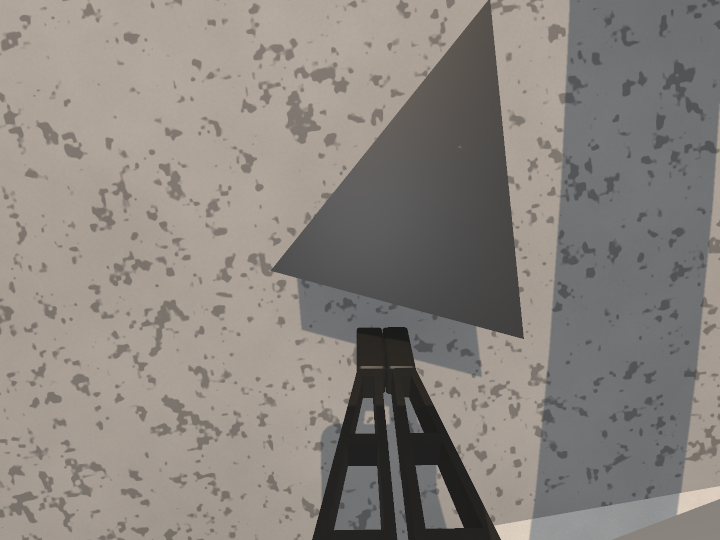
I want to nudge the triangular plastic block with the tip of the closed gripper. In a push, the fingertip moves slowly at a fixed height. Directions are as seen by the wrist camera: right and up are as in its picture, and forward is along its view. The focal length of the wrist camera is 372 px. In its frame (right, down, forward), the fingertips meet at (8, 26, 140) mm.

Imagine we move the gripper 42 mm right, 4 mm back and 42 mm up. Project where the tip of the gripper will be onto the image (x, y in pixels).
(495, 227)

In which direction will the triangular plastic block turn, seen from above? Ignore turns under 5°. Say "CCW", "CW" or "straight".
CCW

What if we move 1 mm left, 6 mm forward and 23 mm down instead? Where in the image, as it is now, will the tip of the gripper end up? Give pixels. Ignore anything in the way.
(378, 395)

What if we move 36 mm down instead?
(381, 435)
